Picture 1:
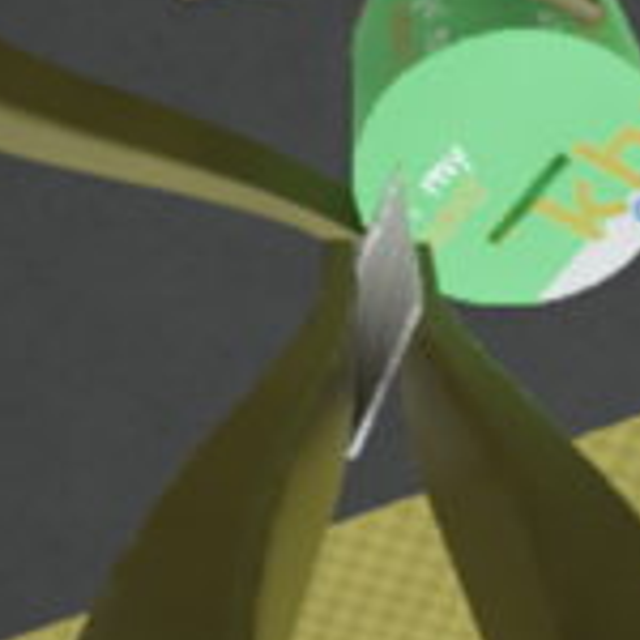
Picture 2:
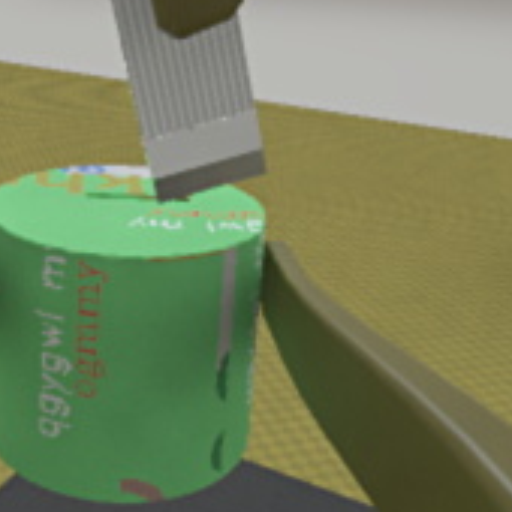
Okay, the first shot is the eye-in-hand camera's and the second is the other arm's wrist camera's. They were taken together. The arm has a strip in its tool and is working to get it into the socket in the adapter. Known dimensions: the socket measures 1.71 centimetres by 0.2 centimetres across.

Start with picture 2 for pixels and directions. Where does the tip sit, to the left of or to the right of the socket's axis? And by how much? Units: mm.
right, 11.0 mm
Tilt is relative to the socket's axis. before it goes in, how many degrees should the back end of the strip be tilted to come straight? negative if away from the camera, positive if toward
-11°
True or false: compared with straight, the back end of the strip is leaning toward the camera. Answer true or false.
true
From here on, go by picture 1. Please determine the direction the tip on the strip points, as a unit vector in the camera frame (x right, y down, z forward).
[0.03, -0.15, 0.99]
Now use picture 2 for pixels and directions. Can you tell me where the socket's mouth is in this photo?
[139, 197]
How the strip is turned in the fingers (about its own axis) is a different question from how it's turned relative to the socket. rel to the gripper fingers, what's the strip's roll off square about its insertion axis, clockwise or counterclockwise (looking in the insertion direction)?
clockwise
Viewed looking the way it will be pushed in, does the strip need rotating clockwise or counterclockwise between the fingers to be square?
counterclockwise
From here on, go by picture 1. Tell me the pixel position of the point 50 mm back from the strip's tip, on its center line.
[385, 373]
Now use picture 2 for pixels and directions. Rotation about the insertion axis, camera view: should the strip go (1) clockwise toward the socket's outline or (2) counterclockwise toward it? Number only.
1
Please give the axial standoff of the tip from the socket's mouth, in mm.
8.1 mm
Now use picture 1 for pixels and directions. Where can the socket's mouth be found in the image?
[527, 200]
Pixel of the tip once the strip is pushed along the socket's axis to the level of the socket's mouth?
[374, 184]
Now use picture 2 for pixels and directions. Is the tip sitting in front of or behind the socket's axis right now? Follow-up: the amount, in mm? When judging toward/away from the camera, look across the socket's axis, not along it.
in front, 18.4 mm
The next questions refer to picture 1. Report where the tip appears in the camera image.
[375, 217]
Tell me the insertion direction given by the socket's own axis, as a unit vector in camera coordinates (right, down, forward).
[0.02, -0.45, 0.89]
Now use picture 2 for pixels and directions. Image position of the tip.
[211, 187]
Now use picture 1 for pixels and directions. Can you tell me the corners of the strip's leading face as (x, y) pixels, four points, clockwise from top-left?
[396, 162], [403, 165], [356, 272], [348, 269]
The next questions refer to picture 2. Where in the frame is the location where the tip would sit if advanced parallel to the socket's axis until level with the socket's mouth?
[208, 241]
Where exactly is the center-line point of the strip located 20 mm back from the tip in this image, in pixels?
[185, 56]
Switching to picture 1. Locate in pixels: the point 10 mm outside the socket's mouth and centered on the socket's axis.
[537, 242]
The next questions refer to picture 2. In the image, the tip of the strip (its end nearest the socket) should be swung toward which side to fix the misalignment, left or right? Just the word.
left
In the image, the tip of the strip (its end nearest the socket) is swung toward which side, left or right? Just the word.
right
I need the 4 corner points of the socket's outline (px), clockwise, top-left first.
[87, 193], [190, 197], [191, 201], [87, 197]
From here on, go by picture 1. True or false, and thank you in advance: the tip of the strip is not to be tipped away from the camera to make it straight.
True
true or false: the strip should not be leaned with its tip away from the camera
true
